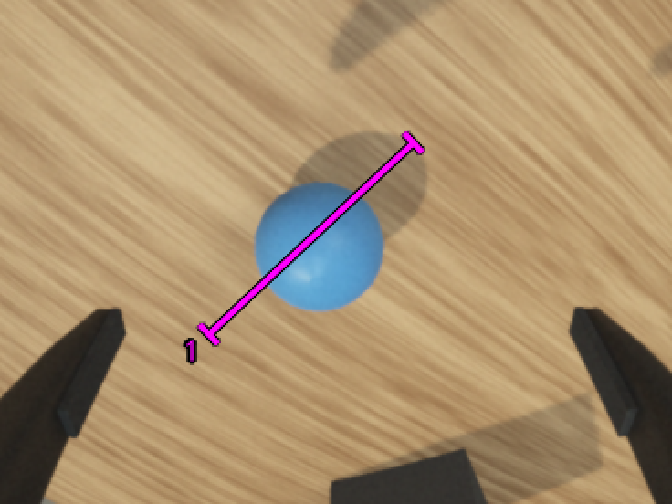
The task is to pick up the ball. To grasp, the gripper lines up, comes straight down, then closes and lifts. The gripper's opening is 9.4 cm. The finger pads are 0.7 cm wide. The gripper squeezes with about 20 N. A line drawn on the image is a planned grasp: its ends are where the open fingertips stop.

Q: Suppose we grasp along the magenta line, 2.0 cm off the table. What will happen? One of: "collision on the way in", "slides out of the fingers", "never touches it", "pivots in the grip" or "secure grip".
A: secure grip
